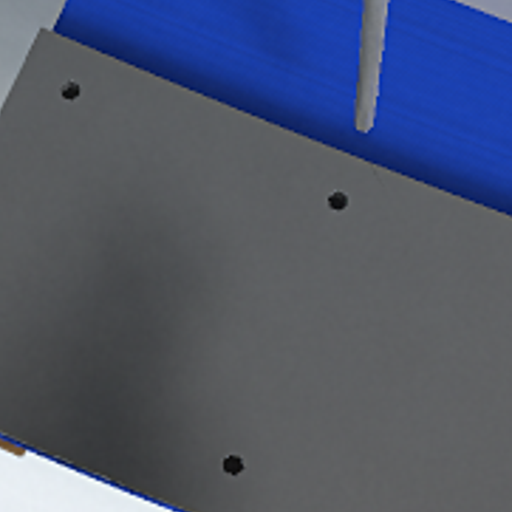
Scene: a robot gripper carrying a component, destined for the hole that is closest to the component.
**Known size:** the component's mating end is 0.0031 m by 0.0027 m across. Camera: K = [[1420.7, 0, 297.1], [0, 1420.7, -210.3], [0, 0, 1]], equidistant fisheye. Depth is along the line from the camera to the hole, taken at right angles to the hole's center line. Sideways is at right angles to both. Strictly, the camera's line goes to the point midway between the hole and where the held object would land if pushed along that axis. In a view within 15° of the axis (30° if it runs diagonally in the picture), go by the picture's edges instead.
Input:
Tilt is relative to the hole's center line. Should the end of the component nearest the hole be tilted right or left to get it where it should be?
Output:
left

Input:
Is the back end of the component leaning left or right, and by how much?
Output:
Left, 8°

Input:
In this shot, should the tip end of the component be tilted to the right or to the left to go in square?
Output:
It should be tilted to the left.

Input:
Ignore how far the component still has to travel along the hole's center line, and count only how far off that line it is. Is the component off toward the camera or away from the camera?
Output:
away from the camera

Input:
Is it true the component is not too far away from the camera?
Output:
No

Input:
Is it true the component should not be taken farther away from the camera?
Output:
Yes
